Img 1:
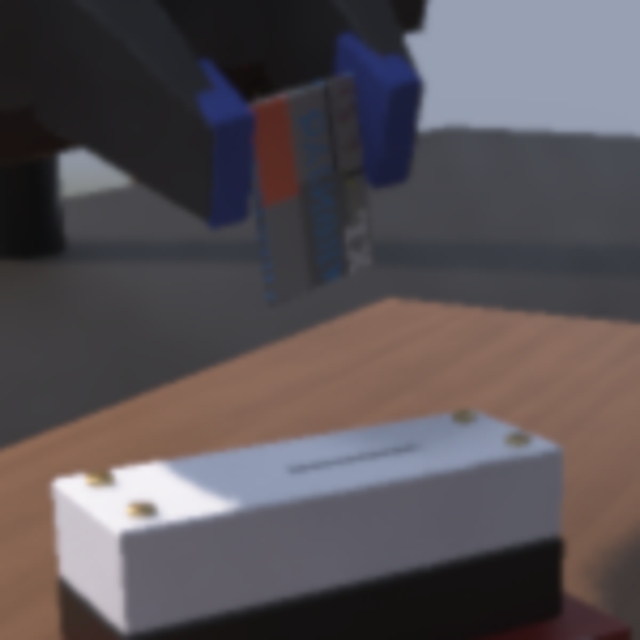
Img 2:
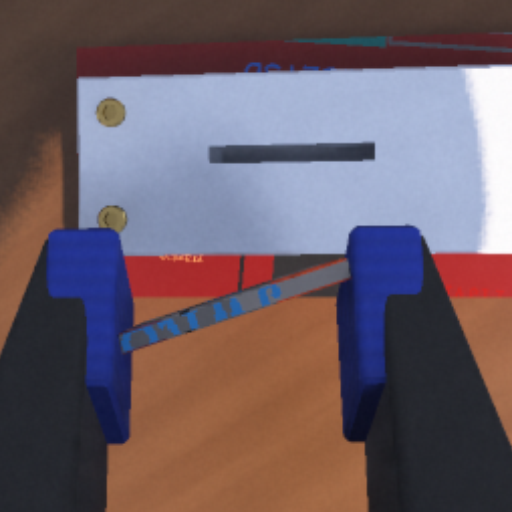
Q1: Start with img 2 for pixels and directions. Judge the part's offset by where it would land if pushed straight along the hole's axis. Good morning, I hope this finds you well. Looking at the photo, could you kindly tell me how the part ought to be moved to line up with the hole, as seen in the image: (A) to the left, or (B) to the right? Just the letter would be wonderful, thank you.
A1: B

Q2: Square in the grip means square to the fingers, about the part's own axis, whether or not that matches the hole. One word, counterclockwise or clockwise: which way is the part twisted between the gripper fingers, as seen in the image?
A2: counterclockwise

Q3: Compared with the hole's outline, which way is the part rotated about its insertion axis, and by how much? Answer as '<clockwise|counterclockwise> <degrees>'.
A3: counterclockwise 18

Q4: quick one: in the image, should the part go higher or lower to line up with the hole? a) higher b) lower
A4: a

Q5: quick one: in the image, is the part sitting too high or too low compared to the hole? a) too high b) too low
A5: b

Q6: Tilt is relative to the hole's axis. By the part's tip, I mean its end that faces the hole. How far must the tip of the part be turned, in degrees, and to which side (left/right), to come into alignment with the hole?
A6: 8 degrees, right

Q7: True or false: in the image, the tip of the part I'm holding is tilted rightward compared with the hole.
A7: False

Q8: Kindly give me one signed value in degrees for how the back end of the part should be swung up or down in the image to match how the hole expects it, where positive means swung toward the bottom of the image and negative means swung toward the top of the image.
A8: +4°

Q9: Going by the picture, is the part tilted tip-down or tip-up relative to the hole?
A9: tip-down

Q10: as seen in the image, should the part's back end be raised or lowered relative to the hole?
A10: it should be lowered.
